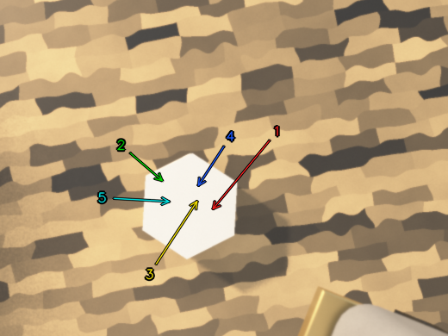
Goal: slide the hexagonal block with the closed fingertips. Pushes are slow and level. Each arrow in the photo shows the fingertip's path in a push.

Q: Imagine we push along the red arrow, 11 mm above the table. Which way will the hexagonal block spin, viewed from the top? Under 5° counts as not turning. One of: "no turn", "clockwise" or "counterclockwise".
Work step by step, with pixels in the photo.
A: The push goes from (269, 140) to (213, 208).
In the photo, it goes mostly down.
The center of mass is at (187, 203).
The push's line passes right of the center of mass.
Pushing down, right of the center of mass, turns it clockwise.
Answer: clockwise
